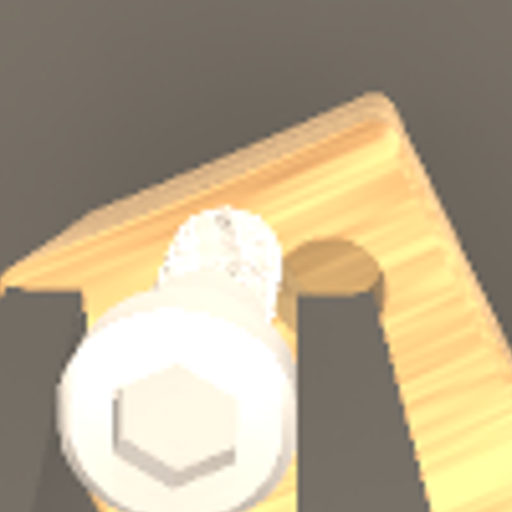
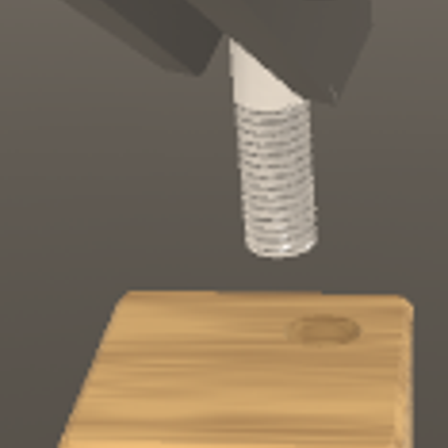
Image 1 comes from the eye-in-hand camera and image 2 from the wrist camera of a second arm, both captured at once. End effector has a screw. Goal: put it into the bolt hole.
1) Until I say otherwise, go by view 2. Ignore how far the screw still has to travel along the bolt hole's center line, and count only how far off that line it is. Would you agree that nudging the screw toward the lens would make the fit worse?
No
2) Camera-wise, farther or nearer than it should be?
Farther
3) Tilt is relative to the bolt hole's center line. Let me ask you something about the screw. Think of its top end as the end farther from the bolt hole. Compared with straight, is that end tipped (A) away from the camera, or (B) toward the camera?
B
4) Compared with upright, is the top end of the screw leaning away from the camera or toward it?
toward
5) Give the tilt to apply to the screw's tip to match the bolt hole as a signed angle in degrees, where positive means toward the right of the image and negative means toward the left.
-2°
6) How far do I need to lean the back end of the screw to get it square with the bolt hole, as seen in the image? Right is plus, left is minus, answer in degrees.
2°
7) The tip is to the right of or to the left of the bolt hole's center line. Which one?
Left
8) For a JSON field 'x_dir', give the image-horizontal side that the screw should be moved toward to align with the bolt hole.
right
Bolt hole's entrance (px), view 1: (329, 291)
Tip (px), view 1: (226, 258)
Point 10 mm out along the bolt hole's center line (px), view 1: (326, 310)
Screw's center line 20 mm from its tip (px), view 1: (207, 321)
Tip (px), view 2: (281, 242)
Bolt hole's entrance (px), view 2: (322, 330)
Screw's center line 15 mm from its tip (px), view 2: (274, 144)
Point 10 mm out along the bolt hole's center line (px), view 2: (320, 263)
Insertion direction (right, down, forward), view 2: [-0.04, 0.90, 0.43]
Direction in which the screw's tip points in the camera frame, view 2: [-0.01, 0.86, 0.52]
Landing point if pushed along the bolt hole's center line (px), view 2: (283, 306)
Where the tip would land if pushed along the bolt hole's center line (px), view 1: (236, 243)
